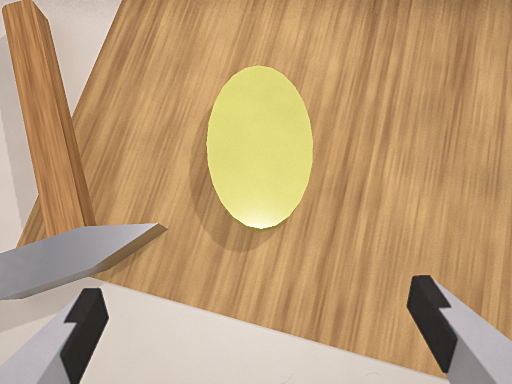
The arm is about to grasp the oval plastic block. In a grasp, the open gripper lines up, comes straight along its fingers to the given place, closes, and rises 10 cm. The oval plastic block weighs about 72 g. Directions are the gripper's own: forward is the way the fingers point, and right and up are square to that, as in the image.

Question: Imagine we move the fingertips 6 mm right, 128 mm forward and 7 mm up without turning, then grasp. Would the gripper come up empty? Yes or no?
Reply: No

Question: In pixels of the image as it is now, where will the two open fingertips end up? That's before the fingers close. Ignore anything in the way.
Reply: (182, 152) and (339, 146)

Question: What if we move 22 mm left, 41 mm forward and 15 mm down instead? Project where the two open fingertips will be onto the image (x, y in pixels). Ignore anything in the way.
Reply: (96, 266) and (319, 257)

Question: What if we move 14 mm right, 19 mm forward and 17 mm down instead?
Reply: (166, 299) and (417, 289)

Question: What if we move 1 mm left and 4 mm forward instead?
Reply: (106, 294) and (399, 283)
